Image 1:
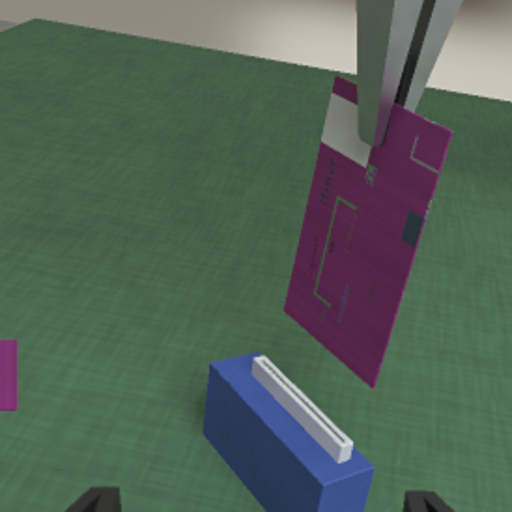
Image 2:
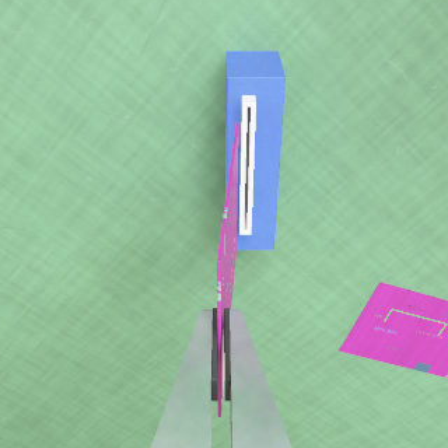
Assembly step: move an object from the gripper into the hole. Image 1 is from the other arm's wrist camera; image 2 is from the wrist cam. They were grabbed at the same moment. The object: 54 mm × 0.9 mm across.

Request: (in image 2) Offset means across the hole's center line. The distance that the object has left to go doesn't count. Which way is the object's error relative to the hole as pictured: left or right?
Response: Left
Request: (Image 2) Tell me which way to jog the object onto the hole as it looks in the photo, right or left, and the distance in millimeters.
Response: Right, 5 millimeters
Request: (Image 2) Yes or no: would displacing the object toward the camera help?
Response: No
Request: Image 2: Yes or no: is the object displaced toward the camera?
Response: Yes
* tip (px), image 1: [325, 347]
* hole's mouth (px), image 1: [300, 397]
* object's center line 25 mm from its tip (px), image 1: [342, 284]
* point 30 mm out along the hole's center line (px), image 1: [313, 327]
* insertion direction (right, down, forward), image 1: [-0.13, 0.82, 0.55]
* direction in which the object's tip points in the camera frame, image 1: [-0.19, 0.84, 0.51]
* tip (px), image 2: [236, 192]
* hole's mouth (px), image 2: [247, 173]
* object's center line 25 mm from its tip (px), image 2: [232, 227]
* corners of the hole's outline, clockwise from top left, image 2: [247, 110], [250, 110], [246, 228], [244, 228]
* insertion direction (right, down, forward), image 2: [0.00, -0.61, 0.79]
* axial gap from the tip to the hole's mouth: 22 mm
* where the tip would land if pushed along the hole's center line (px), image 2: [235, 167]
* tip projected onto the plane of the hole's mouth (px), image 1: [315, 398]
